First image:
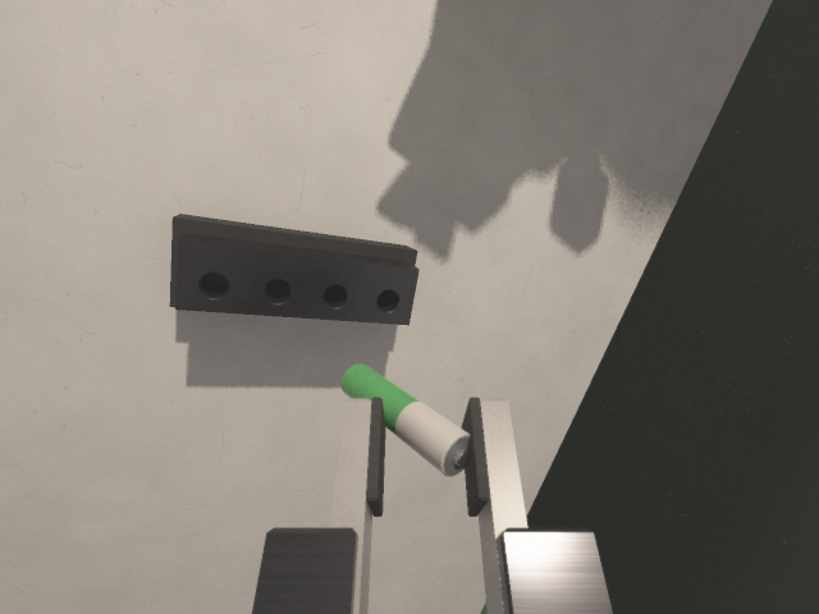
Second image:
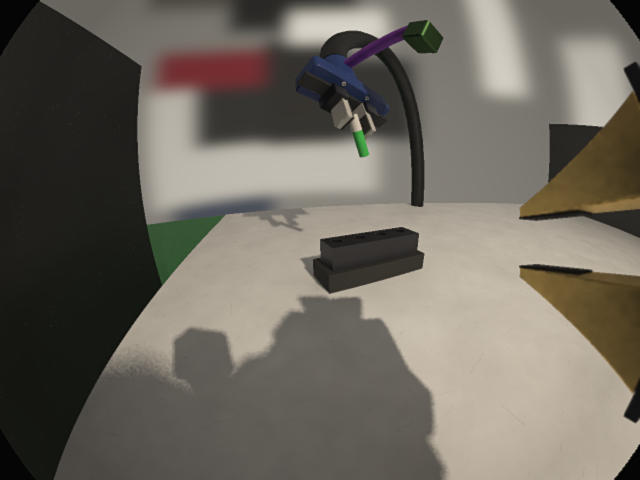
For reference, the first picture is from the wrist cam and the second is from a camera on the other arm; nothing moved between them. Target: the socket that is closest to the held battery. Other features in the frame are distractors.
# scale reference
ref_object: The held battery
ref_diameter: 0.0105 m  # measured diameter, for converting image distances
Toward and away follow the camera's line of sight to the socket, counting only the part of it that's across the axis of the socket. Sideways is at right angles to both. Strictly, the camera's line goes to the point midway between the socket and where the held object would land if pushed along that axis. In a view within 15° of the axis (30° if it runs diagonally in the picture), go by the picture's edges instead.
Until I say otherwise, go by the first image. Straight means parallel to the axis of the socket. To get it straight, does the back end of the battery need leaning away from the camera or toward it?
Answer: Toward the camera

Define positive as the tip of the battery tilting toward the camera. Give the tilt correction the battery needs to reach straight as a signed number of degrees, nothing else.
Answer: -9.1

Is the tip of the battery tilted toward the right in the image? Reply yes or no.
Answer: no

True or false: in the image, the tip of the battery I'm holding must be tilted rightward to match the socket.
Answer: True
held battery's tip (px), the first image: (355, 379)
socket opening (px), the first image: (336, 296)
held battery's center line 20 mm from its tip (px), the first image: (395, 408)
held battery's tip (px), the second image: (364, 156)
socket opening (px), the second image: (360, 236)
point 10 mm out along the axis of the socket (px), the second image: (360, 227)
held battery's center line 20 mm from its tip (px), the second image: (358, 137)
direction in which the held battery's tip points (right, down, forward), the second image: [0.32, 0.83, 0.46]
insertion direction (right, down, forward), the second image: [0.02, 0.95, 0.32]
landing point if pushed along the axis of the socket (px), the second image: (363, 235)
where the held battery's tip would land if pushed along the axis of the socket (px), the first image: (321, 302)
